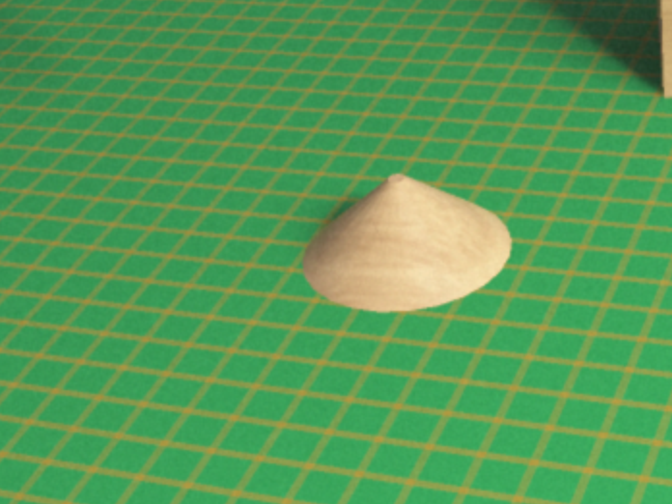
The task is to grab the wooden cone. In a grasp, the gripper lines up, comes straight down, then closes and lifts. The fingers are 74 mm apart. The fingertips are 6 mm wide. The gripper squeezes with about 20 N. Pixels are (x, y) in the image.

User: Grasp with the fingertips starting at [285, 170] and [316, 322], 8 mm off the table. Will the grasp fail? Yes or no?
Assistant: Yes
